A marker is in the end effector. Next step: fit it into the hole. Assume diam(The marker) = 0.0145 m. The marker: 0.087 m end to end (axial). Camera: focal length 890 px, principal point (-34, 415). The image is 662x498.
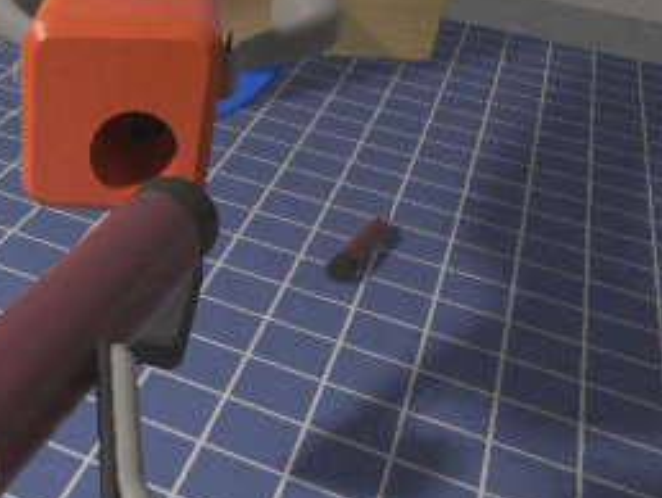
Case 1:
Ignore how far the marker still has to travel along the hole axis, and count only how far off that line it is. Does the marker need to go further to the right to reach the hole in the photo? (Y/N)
N

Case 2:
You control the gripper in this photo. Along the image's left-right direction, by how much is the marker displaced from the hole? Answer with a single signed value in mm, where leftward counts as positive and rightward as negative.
-7.8 mm

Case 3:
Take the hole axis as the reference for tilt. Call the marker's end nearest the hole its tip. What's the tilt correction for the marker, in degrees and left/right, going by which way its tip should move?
20° left

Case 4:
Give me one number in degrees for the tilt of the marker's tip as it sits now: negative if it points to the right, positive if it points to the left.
-20°

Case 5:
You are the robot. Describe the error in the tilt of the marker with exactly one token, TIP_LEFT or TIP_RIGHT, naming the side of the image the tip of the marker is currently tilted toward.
TIP_RIGHT

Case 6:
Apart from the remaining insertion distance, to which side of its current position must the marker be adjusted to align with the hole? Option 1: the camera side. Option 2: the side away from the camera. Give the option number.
2

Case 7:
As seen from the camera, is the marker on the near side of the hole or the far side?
near

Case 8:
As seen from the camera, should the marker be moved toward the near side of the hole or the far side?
far
